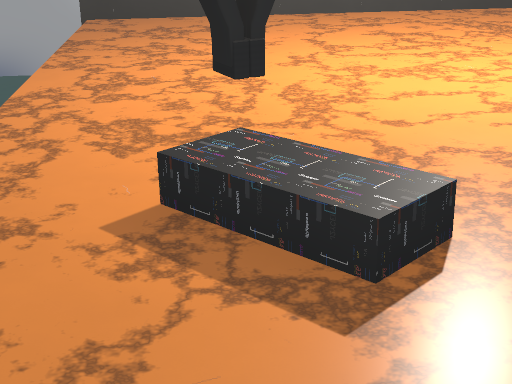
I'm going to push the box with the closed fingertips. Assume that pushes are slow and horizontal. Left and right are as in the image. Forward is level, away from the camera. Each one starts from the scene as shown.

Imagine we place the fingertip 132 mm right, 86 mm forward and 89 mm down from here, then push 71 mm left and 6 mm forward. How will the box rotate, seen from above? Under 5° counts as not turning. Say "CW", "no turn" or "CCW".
CW

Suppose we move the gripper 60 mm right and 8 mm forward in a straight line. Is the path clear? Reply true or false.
true

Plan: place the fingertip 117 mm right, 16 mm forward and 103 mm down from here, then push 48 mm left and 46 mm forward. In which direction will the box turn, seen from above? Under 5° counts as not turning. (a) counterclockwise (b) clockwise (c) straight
c

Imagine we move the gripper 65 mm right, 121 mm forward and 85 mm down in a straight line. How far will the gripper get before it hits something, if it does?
About 147 mm

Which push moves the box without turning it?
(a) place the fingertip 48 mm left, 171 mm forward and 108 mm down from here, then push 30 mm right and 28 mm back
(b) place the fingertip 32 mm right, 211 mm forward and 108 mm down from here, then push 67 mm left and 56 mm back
(a)

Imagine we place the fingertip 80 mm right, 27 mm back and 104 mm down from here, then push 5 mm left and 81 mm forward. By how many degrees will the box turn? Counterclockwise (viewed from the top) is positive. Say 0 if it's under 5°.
11

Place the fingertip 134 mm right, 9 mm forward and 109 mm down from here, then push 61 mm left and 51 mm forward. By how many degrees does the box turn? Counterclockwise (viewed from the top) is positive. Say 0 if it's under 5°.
0

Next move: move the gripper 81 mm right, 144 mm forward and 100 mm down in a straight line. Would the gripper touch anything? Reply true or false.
true

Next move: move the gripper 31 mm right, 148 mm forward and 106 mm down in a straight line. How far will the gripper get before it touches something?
About 135 mm
